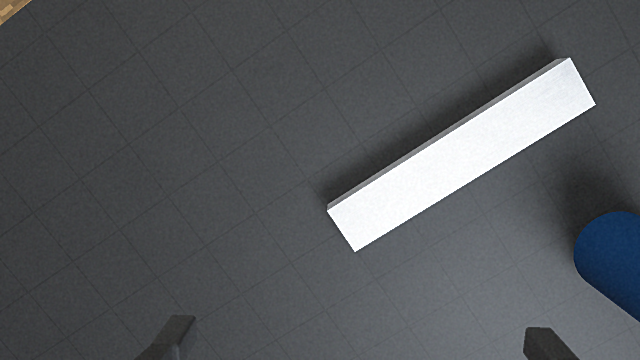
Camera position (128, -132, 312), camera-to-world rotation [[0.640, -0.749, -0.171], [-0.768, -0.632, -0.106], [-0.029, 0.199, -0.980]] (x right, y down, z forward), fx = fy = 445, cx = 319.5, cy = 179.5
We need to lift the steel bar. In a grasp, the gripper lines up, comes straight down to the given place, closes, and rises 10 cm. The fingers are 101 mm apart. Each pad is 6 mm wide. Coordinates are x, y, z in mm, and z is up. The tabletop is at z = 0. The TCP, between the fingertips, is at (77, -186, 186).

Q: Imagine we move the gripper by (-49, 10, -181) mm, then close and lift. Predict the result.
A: A finger hits the steel bar on the way in.

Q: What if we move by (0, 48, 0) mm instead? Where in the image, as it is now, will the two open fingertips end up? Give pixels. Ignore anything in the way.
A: (70, 233) and (407, 243)

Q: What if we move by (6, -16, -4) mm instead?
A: (251, 340) and (568, 351)

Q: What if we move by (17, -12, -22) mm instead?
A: (270, 281) and (556, 290)

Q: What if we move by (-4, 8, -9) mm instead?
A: (178, 309) and (485, 319)

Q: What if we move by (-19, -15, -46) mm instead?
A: (230, 322) and (470, 331)
